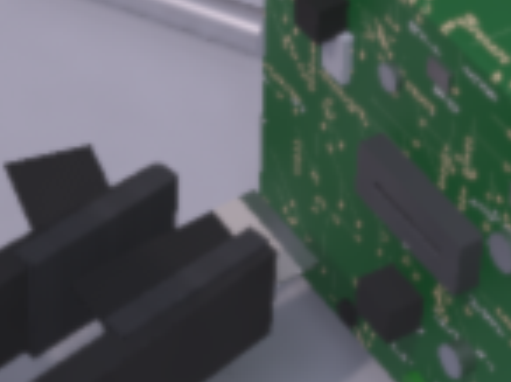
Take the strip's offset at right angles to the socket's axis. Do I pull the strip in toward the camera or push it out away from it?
Pull it in toward the camera, 28 mm.
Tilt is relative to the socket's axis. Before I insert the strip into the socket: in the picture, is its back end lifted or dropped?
Dropped
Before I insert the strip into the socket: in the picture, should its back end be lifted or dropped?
Lifted
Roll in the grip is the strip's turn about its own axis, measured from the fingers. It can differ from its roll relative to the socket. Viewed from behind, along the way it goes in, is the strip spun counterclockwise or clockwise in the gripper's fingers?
clockwise
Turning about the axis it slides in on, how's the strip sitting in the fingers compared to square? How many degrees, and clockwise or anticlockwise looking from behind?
11.7 degrees clockwise
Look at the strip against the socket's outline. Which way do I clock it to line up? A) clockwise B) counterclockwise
B
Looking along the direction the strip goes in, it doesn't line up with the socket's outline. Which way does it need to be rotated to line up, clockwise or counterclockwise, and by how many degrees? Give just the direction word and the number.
counterclockwise 11.6
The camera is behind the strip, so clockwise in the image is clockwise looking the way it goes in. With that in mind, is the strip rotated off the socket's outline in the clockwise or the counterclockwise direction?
It's rotated off in the clockwise direction.
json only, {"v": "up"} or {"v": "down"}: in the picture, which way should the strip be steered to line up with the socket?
{"v": "down"}
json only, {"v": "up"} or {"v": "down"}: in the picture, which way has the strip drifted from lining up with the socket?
{"v": "up"}
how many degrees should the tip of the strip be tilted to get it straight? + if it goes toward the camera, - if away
+6.2°
